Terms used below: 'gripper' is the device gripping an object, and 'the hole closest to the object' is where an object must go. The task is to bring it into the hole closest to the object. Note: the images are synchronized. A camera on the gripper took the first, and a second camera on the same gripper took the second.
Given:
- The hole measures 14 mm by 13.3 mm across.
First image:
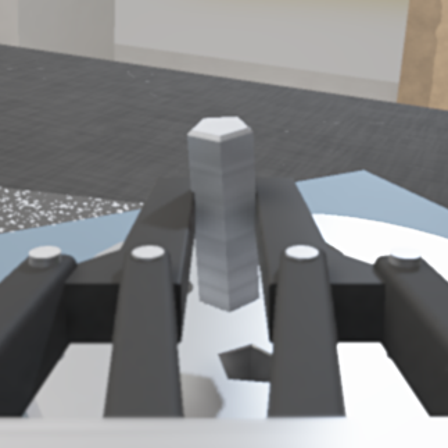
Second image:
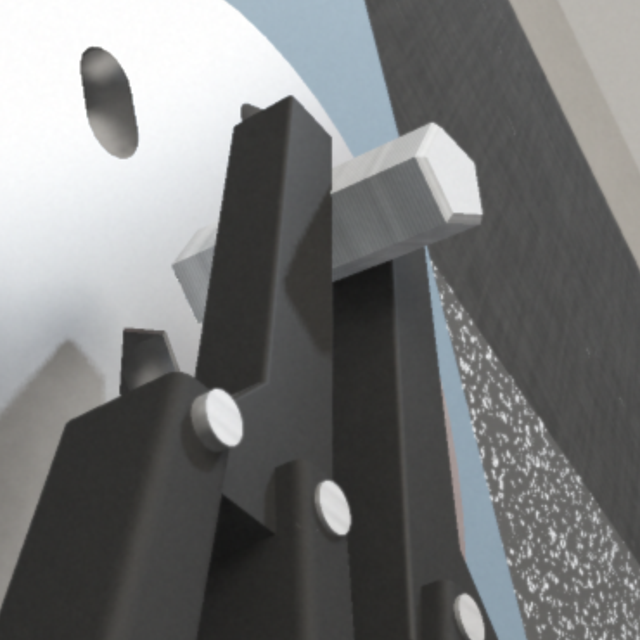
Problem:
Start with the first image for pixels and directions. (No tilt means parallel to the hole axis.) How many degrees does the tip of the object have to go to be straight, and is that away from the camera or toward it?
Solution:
4°, toward the camera
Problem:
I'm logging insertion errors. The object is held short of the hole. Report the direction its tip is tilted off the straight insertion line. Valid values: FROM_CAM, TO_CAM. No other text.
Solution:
FROM_CAM
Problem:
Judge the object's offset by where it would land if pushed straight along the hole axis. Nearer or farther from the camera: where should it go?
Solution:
nearer
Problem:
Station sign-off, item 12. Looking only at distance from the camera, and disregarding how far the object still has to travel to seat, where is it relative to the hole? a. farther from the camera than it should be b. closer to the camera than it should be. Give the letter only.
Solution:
a
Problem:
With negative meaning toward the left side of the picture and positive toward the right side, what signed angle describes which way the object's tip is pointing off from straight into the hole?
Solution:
+6°
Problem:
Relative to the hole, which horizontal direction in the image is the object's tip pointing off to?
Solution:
Right
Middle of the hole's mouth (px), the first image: (250, 363)
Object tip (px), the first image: (229, 298)
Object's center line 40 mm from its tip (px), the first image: (220, 126)
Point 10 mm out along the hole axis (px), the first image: (254, 322)
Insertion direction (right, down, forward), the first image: [-0.06, 0.96, 0.27]
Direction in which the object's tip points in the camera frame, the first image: [0.05, 0.94, 0.33]
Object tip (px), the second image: (204, 282)
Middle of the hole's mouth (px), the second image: (152, 376)
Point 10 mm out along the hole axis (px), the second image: (213, 355)
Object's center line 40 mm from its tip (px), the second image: (454, 175)
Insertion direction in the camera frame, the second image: [-0.85, 0.36, 0.39]
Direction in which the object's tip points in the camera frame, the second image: [-0.78, 0.40, 0.49]
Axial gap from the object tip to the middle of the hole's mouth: 10.7 mm
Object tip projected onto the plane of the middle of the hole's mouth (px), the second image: (141, 305)
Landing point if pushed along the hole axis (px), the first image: (226, 340)
